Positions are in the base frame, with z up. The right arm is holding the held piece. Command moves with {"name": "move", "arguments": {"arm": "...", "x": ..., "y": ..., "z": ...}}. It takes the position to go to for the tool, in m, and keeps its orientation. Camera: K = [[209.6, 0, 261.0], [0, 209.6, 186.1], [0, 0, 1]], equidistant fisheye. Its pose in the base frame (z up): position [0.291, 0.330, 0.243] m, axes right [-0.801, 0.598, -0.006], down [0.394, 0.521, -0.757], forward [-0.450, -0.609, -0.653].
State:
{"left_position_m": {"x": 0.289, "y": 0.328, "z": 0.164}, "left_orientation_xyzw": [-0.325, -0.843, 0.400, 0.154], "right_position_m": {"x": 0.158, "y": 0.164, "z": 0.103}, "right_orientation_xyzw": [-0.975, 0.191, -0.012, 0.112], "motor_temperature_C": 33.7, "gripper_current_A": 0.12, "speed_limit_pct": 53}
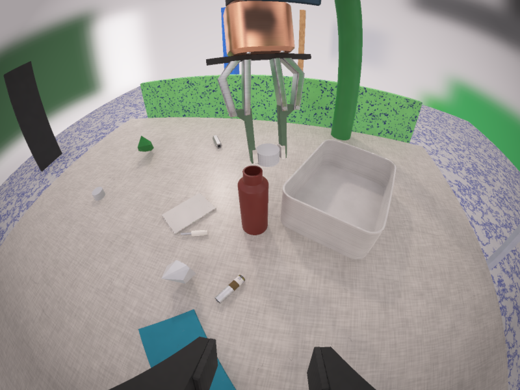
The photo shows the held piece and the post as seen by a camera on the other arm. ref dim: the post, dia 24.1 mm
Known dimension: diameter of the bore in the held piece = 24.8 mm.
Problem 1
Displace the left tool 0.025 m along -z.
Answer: {"name": "move", "arguments": {"arm": "left", "x": 0.289, "y": 0.328, "z": 0.139}}
